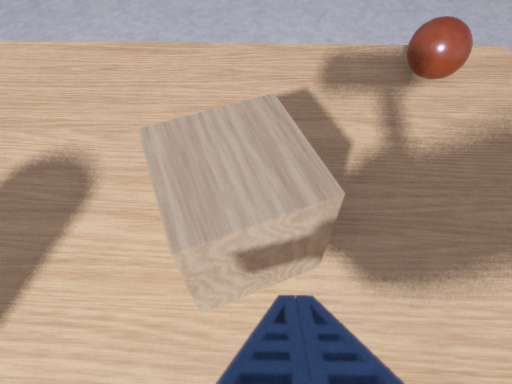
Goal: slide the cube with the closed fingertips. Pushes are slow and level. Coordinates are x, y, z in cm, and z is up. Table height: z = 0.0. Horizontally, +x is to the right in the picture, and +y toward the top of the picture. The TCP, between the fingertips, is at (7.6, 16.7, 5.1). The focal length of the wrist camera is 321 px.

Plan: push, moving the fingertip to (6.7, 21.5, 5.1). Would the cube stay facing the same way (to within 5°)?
No.

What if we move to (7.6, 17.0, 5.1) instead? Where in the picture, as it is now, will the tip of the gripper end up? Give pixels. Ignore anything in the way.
(294, 297)

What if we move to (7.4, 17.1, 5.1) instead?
(287, 292)

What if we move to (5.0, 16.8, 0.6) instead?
(223, 338)

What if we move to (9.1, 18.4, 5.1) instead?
(334, 255)

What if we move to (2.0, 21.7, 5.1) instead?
(145, 180)

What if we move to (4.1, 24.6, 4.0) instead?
(207, 146)

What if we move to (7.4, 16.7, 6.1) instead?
(289, 296)
